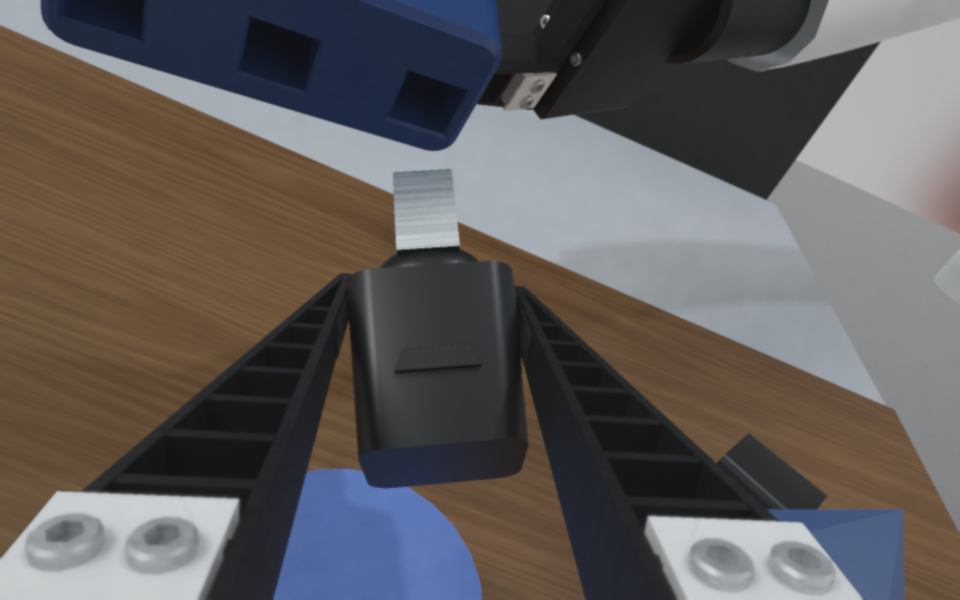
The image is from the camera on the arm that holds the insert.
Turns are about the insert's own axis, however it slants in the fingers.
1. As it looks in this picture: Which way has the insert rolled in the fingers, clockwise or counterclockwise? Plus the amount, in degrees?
5 deg counterclockwise
